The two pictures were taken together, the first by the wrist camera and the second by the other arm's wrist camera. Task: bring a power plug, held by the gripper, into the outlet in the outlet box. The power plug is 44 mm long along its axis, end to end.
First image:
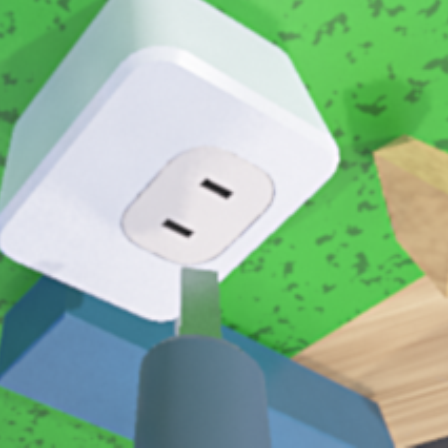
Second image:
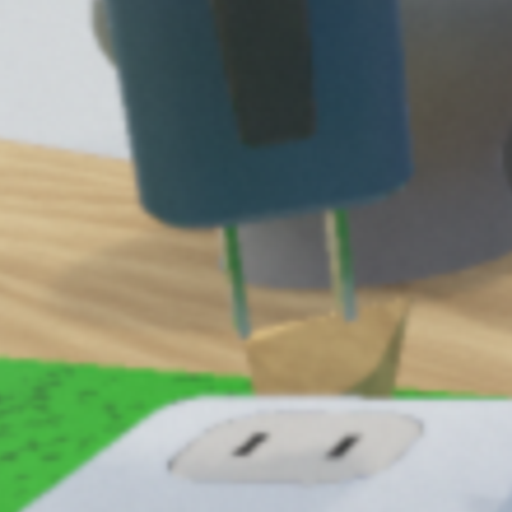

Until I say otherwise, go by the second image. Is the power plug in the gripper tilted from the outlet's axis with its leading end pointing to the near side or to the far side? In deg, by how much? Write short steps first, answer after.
If it were straight, the power plug would be seen about 74° from end-on
It's seen about 66° from end-on
Its tail end leans 74 - 66 = 8° to the near side, so its leading end points to the far side
Answer: far side, 8 deg

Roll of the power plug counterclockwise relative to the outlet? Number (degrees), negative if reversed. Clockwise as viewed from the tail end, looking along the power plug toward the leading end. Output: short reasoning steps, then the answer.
Across its leading end, its midline runs from (235, 331) to (352, 311)
Matched to the outlet, that would run from (240, 317) to (349, 326)
So it's rolled about 34° counterclockwise
Answer: 34

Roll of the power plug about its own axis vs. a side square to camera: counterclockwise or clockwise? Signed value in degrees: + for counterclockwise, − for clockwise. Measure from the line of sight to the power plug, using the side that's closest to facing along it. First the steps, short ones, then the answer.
Across its leading end, its midline runs from (235, 331) to (352, 311)
Square to the camera, that would run from (235, 328) to (353, 314)
So it's rolled about 7° counterclockwise
Answer: 7

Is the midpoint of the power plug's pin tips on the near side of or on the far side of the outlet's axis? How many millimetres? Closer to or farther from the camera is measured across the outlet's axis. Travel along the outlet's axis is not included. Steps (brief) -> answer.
The second image: leading end at (294, 321), outlet at (297, 445)
The first image: leading end at (196, 295), outlet at (197, 209)
Let g be the gap along the axis, d the offset away from the second image's camera, and s the offset to the right in the second image
s ≈ 2.0 mm
In the second image it looks 14.7 mm out along the axis: 0.94 g + 0.34 d = 14.7
In the first image it looks -2.9 mm across the axis (right is positive): 0.95 d - 0.32 s = -2.9
Solving: g = 16.5 mm, d = -2.4 mm
Answer: near side, 2.4 mm

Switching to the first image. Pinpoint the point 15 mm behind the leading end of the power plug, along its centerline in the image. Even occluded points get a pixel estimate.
(197, 392)

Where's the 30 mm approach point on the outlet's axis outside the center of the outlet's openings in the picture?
(228, 374)

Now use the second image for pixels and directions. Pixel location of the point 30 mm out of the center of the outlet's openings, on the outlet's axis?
(260, 208)

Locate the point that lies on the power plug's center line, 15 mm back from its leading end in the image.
(279, 202)

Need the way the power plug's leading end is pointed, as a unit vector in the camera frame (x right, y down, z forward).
[0.06, 0.85, 0.52]

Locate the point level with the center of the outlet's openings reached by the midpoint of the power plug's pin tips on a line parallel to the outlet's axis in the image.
(314, 449)

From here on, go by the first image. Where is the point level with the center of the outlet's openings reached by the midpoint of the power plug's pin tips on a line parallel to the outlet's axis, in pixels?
(183, 215)
